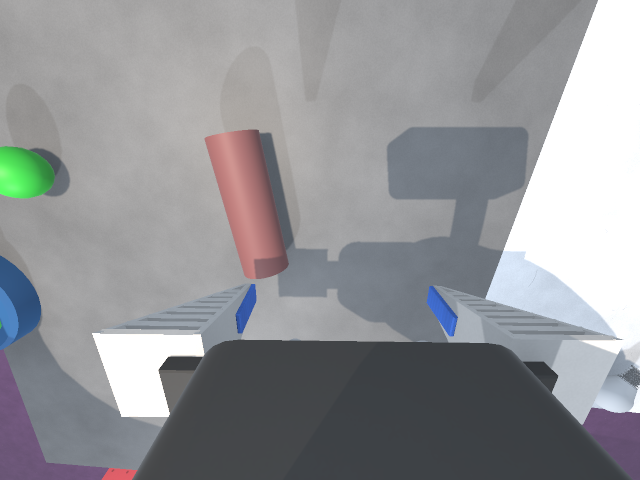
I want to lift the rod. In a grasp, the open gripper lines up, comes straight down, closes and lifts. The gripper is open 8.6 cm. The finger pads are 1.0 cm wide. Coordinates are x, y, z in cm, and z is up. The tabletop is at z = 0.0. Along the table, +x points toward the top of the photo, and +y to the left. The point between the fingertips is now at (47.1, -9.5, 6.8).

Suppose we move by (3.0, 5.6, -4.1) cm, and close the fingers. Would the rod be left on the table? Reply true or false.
true

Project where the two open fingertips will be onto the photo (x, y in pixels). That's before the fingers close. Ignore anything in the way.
(178, 214) and (317, 216)
